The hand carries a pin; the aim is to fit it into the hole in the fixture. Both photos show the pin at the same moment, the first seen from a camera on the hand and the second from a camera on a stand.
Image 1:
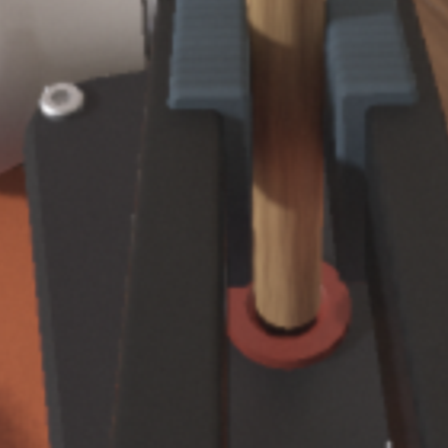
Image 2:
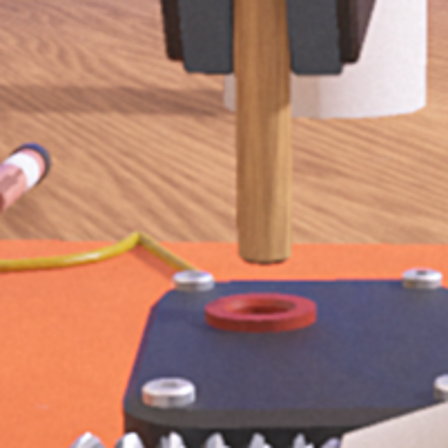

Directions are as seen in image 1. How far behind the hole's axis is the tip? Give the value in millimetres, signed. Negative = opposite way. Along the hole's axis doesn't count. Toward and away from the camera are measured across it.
-3.6

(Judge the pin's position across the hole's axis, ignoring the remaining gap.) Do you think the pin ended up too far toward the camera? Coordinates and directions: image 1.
Yes

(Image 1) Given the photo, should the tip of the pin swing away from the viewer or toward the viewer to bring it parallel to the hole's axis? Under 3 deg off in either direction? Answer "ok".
ok

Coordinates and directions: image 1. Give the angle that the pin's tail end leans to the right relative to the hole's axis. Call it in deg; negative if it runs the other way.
0
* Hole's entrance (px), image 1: (287, 303)
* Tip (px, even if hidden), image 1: (288, 303)
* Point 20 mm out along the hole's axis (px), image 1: (286, 183)
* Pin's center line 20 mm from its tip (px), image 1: (287, 180)
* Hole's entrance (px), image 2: (260, 306)
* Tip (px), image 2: (264, 261)
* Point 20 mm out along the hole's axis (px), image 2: (257, 149)
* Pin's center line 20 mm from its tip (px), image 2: (263, 104)
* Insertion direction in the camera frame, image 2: [-0.01, 0.96, 0.26]
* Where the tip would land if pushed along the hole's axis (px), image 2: (265, 299)
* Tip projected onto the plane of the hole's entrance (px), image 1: (288, 332)

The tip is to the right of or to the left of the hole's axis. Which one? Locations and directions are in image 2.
Right

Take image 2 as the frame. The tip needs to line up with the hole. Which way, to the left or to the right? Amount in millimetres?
0.7 mm left
